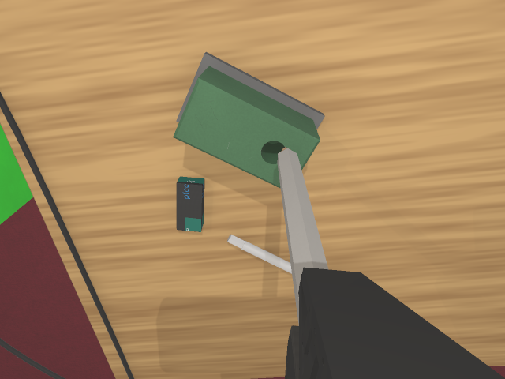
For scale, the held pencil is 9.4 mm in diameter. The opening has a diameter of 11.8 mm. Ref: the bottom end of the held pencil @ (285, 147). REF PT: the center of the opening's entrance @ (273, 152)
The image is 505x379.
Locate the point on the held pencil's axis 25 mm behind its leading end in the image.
(289, 169)
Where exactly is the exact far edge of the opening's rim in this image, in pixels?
(274, 164)
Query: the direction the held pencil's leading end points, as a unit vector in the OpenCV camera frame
[0.01, -0.45, 0.89]
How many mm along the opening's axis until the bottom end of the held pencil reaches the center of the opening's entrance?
4 mm
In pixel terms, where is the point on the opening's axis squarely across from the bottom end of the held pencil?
(273, 155)
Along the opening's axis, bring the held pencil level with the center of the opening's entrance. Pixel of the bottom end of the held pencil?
(284, 144)
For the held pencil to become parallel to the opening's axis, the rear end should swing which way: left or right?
Left
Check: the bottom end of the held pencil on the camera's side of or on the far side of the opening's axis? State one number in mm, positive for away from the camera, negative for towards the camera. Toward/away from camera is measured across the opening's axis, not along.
-4
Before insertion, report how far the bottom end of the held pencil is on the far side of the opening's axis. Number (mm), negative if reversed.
-4
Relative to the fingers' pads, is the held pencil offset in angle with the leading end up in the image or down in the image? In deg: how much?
0 degrees
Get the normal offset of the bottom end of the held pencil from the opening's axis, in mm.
7
